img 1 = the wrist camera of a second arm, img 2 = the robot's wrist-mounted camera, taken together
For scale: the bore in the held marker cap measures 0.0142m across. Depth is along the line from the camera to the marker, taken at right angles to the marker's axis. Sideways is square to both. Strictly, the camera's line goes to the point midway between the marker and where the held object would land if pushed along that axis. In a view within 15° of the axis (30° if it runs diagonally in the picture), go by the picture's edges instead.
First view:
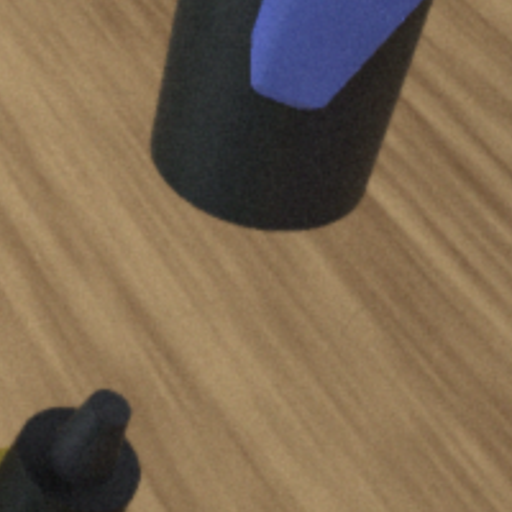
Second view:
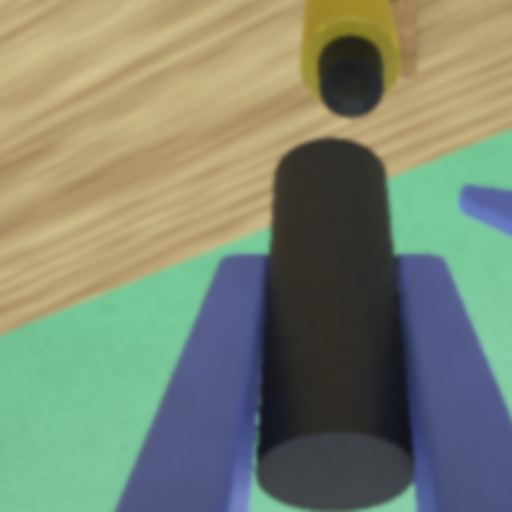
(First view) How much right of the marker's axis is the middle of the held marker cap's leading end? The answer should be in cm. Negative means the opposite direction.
0.0
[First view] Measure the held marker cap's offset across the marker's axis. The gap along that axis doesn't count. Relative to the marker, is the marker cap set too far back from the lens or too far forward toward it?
Too far back from the lens, 4 mm.
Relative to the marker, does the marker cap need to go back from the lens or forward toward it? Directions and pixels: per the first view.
Forward toward the lens, 4 mm.
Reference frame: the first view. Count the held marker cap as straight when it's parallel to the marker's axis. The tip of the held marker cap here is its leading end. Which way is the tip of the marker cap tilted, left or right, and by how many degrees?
Right, 12.7 degrees
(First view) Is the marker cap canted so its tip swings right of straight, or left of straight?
Right
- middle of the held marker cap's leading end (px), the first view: (257, 162)
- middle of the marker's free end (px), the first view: (110, 406)
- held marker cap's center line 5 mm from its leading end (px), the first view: (272, 106)
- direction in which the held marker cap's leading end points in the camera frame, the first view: [-0.13, 0.68, 0.73]
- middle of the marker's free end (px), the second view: (352, 108)
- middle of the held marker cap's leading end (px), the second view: (330, 178)
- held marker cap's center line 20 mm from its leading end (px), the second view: (332, 293)
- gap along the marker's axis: 2.6 cm
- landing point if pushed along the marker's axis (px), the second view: (330, 100)
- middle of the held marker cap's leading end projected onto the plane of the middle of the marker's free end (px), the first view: (128, 380)
